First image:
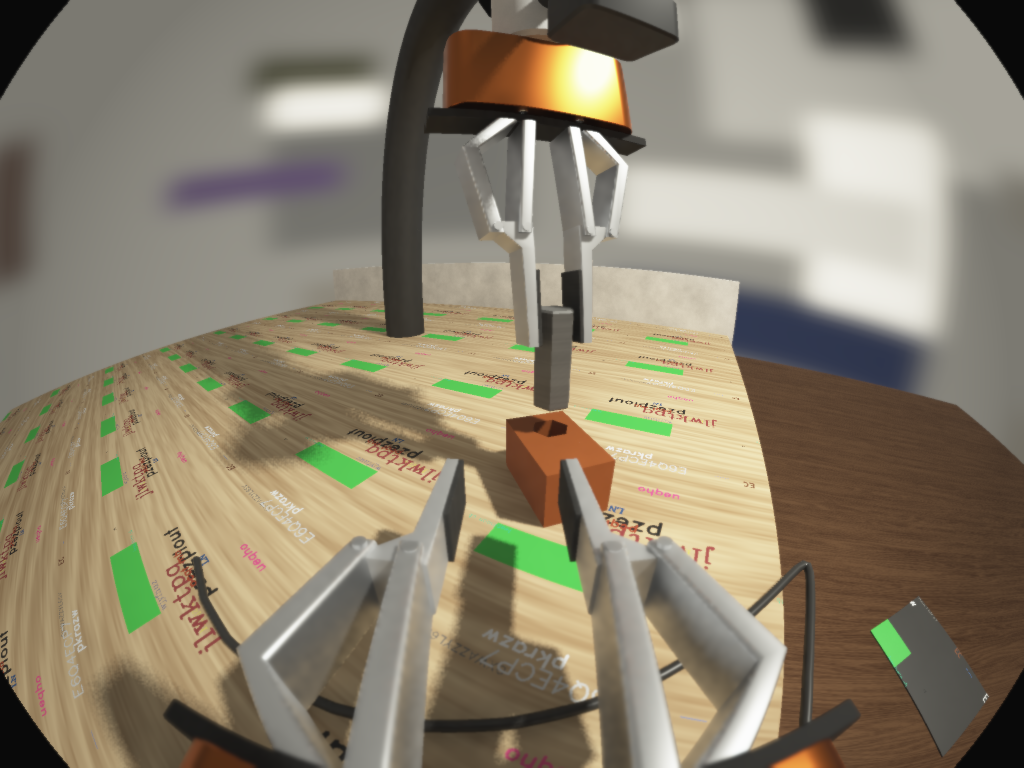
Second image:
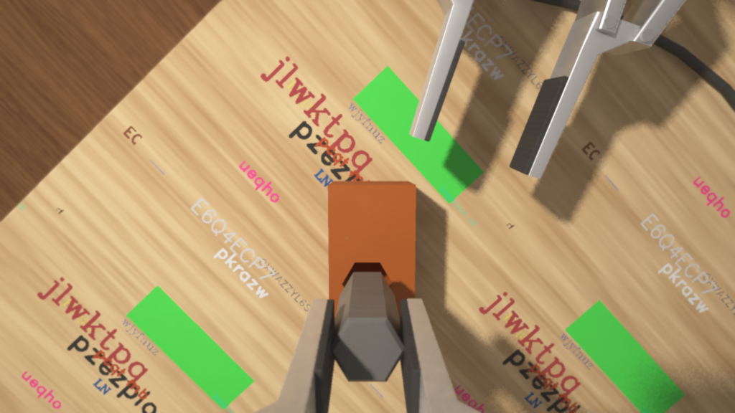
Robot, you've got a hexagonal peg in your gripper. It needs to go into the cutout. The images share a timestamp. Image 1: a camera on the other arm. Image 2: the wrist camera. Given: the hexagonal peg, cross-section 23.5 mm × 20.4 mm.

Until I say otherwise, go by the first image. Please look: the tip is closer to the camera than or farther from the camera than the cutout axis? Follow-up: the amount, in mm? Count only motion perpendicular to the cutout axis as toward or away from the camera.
0.1 mm farther
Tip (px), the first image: (551, 404)
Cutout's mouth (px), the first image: (550, 428)
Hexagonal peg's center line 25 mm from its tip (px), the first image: (553, 364)
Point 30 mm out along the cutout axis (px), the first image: (552, 382)
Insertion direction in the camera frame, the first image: [0.00, 0.93, 0.35]
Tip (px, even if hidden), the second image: (367, 294)
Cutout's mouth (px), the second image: (367, 284)
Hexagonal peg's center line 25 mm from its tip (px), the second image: (367, 314)
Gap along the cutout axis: 16.1 mm
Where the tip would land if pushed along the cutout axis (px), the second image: (367, 284)
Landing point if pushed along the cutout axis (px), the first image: (550, 428)
